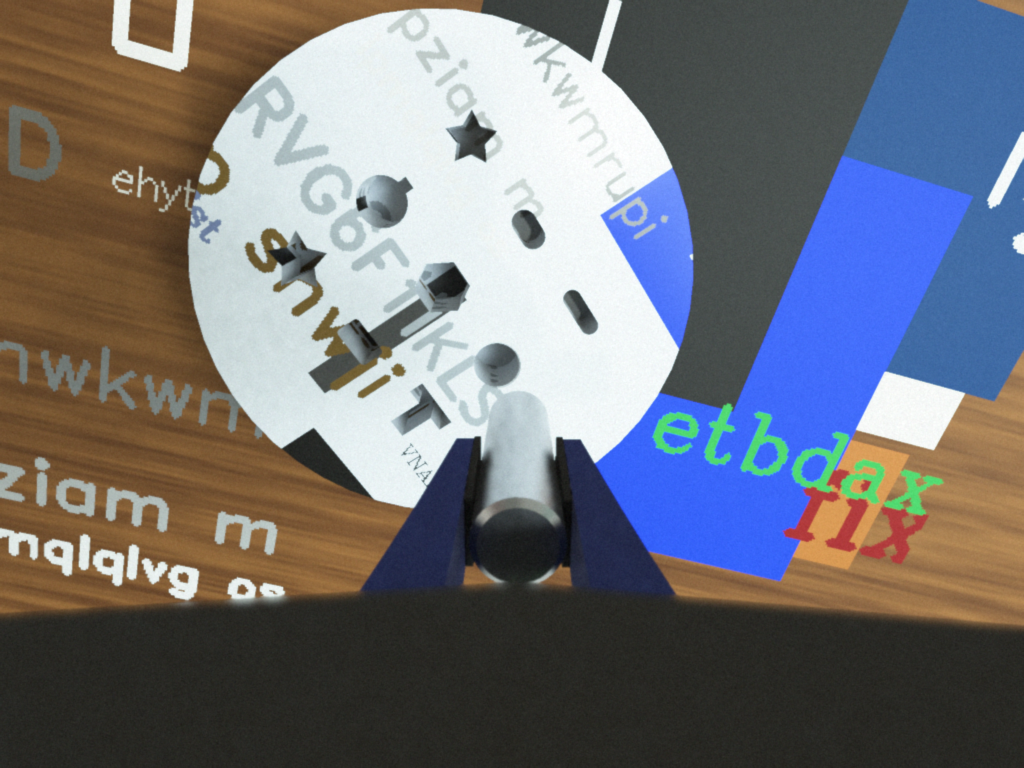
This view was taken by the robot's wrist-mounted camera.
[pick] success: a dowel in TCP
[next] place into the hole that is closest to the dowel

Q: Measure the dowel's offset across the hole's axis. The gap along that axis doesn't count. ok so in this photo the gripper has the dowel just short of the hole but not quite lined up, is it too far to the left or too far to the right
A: too far to the right

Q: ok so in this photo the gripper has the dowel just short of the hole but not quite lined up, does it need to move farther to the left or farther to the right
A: farther to the left

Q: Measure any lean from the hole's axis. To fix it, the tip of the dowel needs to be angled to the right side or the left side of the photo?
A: It needs to be angled to the left side.

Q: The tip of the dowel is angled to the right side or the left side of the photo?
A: It is angled to the right side.

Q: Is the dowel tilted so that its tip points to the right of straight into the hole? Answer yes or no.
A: yes

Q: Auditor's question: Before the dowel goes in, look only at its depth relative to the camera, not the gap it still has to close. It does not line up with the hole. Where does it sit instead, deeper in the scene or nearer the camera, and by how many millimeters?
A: Nearer the camera, 2.9 mm

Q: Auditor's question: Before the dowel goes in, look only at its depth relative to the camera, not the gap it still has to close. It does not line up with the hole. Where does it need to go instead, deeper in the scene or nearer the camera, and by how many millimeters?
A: Deeper in the scene, 2.9 mm

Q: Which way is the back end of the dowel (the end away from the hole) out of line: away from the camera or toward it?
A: Toward it

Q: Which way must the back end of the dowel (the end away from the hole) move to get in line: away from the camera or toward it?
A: Away from the camera
